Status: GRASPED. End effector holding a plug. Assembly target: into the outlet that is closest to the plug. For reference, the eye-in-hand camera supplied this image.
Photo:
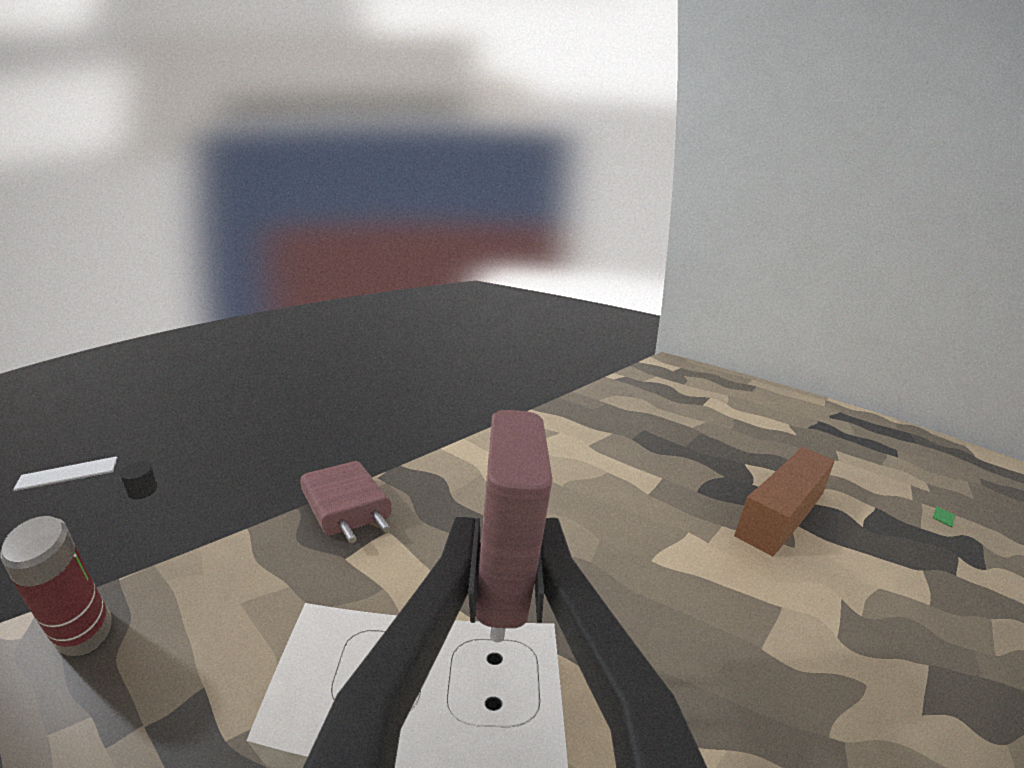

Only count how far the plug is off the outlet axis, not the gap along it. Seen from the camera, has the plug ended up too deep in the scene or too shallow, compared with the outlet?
Too deep
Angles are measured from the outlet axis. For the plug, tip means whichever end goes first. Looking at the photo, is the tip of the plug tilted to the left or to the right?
To the left.
